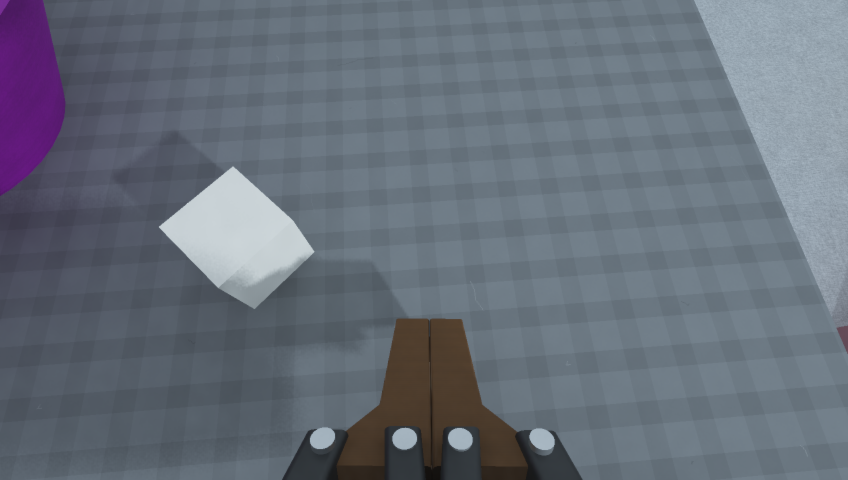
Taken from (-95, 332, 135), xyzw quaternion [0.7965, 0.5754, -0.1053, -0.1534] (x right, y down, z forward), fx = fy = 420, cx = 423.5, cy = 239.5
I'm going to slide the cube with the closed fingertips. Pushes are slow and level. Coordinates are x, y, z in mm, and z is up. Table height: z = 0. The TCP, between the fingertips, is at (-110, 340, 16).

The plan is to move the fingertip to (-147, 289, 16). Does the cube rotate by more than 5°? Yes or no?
Yes

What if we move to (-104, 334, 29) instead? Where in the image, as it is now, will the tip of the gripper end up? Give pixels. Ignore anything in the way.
(414, 365)
